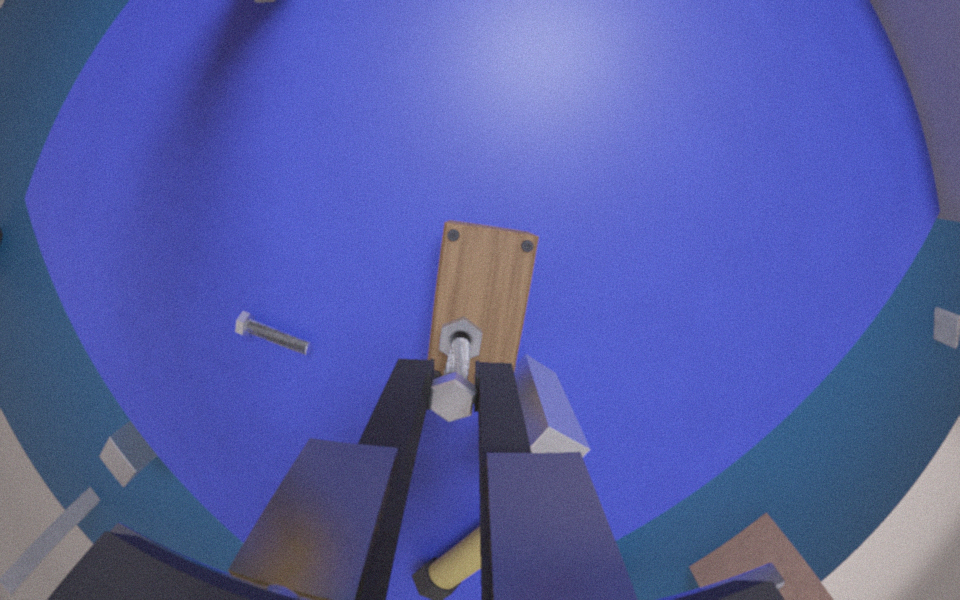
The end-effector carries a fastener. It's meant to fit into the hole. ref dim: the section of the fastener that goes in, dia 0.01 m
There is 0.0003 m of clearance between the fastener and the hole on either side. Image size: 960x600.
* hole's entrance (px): (460, 342)
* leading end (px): (460, 346)
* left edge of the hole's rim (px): (449, 340)
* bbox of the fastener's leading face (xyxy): [451, 337, 470, 355]
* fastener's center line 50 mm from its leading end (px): (452, 394)
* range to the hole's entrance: 18.6 cm
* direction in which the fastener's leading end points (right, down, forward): [0.01, -0.23, 0.97]
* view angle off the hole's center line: 21°
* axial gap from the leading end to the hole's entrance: 4 mm
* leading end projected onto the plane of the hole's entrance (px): (461, 343)
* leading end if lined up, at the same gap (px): (460, 344)

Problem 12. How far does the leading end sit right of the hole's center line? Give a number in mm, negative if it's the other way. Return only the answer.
0

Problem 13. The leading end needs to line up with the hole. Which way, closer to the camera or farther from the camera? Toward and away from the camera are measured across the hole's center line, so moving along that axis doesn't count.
closer

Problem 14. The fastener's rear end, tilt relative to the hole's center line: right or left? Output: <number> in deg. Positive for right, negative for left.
-1
